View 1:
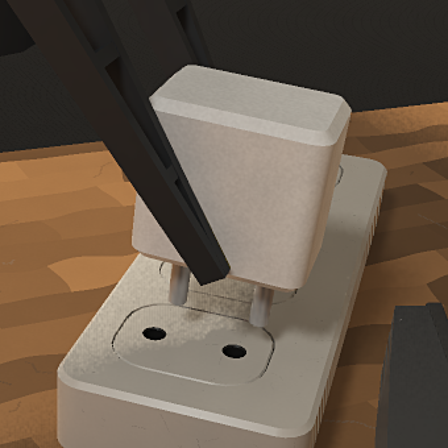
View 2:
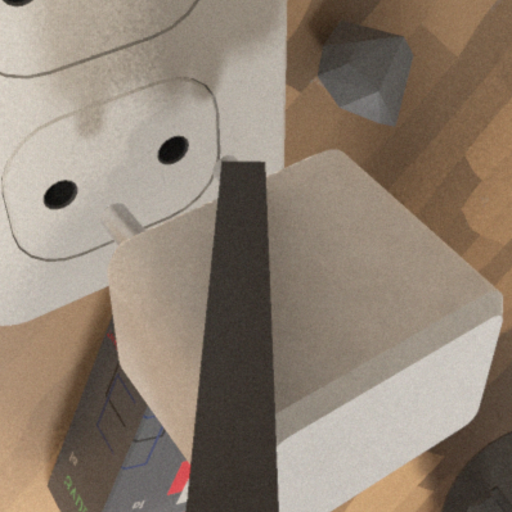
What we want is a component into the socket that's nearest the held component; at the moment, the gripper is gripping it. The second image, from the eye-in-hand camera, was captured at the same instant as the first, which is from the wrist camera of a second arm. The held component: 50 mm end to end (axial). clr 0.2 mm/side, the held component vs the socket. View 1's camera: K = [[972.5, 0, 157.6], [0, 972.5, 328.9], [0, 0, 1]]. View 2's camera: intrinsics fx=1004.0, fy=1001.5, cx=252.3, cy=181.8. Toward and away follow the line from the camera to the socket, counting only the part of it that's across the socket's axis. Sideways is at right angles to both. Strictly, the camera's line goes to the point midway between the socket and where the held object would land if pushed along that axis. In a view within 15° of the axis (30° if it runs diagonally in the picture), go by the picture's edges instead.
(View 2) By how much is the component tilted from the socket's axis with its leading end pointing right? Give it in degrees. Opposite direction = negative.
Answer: -2

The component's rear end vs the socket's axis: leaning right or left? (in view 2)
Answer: Right

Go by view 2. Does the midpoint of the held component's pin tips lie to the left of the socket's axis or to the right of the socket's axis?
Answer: Right
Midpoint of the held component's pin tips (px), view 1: x=217, y=312
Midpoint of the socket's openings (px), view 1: x=194, y=342
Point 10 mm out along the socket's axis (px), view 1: x=197, y=305
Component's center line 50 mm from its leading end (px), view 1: x=252, y=97
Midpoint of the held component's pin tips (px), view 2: x=168, y=188
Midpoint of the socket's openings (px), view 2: x=118, y=172
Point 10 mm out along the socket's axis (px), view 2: x=148, y=211
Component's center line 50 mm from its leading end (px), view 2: x=384, y=429
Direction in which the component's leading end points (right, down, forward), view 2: [-0.56, -0.57, 0.61]
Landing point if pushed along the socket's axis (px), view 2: x=143, y=156
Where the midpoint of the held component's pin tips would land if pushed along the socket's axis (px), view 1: x=213, y=343
